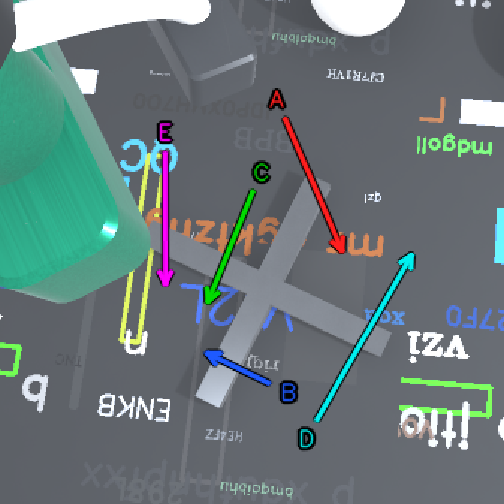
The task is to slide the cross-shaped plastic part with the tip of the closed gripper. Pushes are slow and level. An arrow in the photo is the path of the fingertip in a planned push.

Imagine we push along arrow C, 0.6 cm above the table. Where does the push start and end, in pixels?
From (252, 191) to (208, 301)

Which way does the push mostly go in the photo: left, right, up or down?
down

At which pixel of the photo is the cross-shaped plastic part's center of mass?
(265, 288)

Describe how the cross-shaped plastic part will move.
It slides, and turns counterclockwise by about 25° (seen from above).
